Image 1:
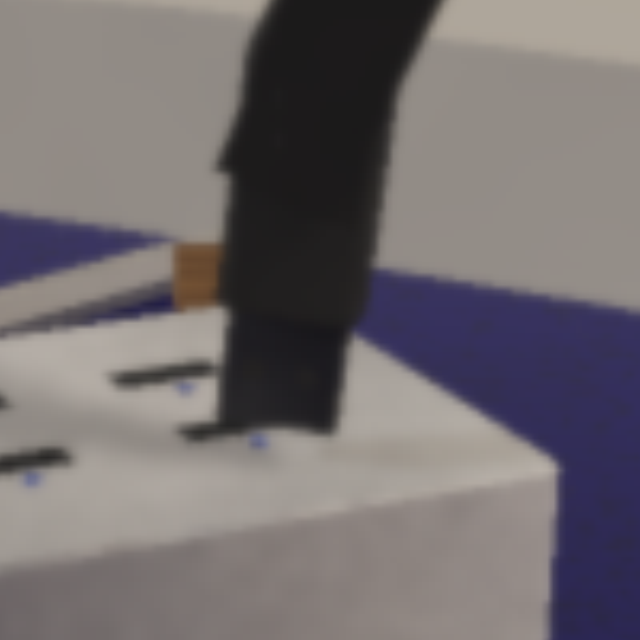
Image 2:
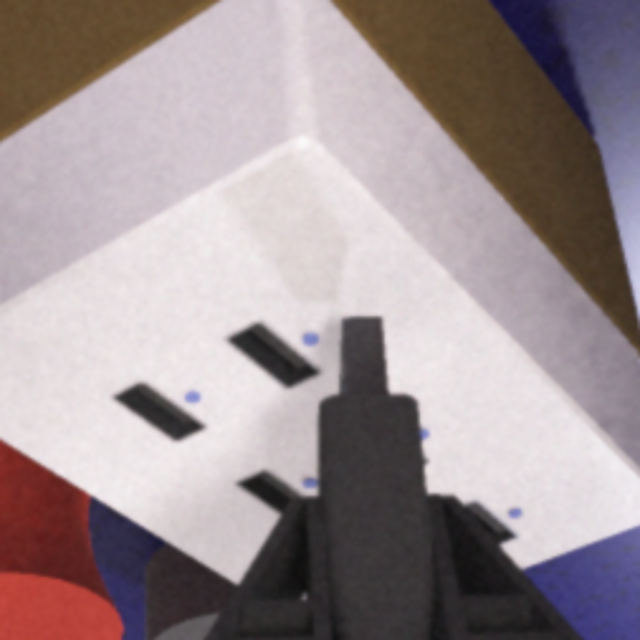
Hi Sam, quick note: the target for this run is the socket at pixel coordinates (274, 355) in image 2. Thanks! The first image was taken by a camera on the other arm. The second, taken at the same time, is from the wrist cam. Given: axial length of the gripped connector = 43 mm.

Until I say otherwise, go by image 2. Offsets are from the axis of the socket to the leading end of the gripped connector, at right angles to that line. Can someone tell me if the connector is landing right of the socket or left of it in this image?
It's landing right of it.

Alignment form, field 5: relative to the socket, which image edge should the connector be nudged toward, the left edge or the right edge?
Left edge

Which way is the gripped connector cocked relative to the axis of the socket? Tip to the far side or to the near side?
far side

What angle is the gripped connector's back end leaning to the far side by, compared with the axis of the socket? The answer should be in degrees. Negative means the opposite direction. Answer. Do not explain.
-5

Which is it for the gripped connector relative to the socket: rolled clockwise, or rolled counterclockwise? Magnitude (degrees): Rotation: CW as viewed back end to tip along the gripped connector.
clockwise, 36°

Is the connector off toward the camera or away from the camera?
toward the camera

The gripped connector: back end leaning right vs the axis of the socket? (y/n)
no

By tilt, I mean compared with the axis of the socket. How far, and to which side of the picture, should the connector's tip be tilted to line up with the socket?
2° to the left
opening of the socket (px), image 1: (235, 426)
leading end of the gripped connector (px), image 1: (277, 421)
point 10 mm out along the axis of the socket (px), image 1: (237, 334)
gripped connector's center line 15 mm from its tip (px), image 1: (296, 276)
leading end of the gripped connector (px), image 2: (360, 352)
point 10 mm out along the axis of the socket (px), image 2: (279, 425)
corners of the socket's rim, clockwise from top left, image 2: (226, 338), (259, 321), (320, 372), (288, 387)
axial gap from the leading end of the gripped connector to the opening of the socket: 5 mm
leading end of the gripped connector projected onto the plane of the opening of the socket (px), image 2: (356, 321)
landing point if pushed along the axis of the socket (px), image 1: (276, 464)
